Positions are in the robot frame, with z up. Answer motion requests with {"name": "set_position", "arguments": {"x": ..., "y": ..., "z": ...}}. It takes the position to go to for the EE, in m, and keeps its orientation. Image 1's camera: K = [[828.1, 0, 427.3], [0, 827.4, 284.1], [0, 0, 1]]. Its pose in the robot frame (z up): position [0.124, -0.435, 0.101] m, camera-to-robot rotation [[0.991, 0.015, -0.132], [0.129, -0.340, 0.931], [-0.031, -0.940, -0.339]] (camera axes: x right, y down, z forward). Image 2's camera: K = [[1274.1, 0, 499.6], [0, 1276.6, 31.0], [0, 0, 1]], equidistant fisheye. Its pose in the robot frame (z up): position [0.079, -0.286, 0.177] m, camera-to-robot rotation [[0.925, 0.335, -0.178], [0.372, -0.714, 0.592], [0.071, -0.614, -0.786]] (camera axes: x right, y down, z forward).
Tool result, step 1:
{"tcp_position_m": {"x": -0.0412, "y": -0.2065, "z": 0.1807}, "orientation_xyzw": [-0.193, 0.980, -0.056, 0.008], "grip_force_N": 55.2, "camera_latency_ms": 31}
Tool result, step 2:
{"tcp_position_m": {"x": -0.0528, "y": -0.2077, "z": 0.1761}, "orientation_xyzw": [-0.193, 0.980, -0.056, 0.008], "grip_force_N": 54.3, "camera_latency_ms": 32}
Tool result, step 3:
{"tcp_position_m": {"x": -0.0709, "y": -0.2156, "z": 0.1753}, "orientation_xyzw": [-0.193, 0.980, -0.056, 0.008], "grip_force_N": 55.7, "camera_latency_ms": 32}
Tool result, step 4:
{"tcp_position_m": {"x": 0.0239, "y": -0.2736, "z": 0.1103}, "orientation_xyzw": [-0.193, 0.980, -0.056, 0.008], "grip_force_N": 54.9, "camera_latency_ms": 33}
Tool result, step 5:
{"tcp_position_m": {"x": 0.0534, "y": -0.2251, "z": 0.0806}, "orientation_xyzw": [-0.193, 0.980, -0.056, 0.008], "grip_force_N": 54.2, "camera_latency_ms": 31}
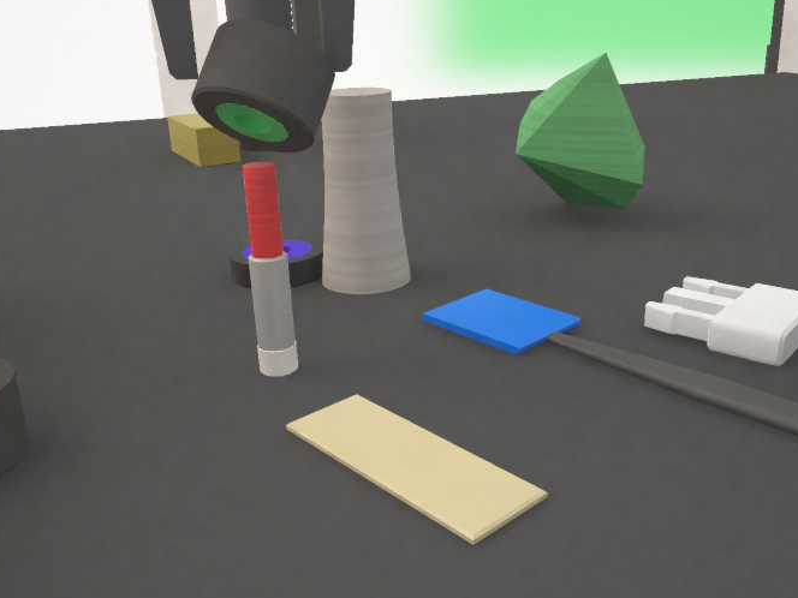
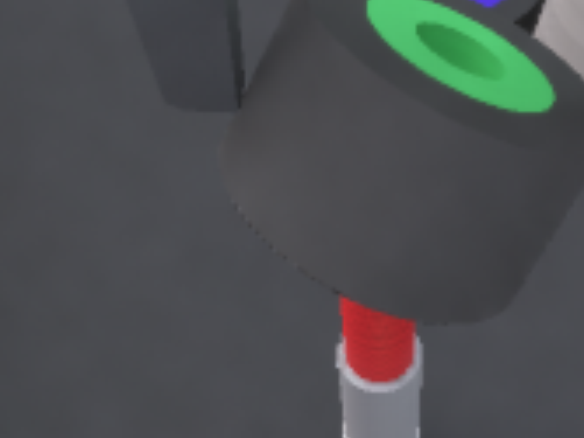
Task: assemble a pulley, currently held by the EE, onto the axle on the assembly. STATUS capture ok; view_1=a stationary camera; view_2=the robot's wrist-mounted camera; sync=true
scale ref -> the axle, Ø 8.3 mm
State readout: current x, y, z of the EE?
{"x": 0.0534, "y": -0.2251, "z": 0.0806}

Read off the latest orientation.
[-0.193, 0.980, -0.056, 0.008]
